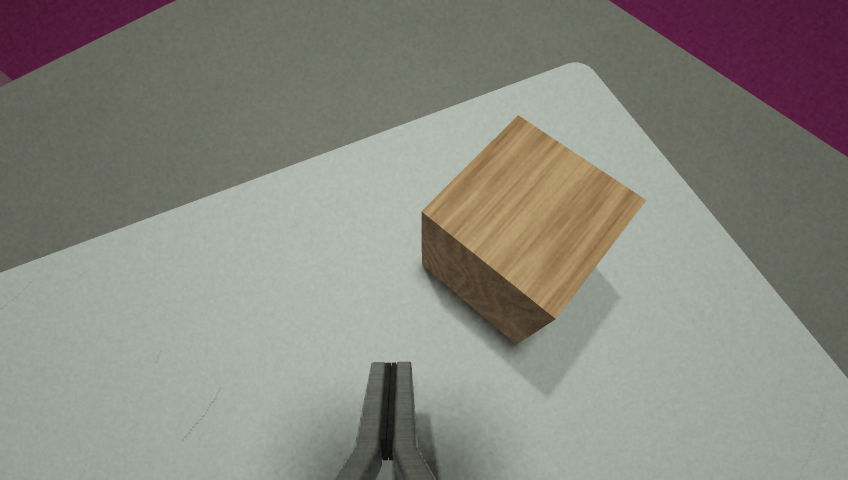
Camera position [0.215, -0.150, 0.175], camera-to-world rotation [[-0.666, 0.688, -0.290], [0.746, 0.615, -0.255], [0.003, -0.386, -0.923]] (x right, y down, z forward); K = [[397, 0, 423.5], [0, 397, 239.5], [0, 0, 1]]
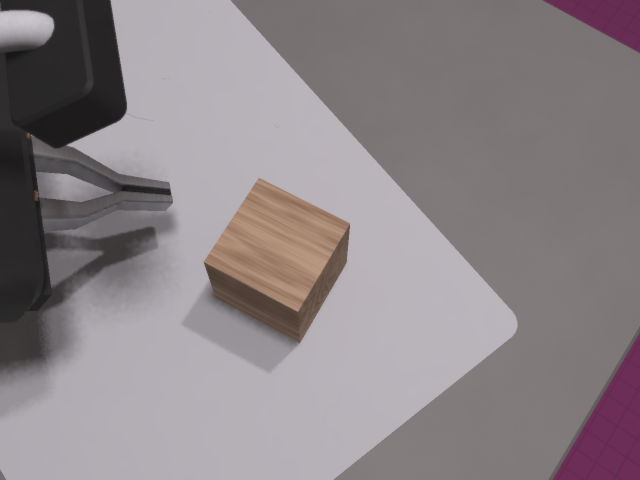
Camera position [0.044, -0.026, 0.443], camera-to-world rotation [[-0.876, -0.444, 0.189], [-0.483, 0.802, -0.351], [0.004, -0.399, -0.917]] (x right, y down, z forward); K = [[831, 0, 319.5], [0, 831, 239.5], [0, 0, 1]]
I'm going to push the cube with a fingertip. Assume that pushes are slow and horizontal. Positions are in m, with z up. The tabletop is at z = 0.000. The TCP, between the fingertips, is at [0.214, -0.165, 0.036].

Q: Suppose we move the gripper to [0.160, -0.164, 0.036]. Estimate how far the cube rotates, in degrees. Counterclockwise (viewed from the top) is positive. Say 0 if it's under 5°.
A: 0

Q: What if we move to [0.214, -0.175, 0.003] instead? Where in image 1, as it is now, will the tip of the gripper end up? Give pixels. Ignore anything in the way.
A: [379, 361]

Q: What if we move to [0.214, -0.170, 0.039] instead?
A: [379, 360]

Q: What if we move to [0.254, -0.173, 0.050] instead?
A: [266, 462]

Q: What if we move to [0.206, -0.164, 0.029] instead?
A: [411, 358]

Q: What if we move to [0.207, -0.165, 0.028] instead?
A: [406, 360]
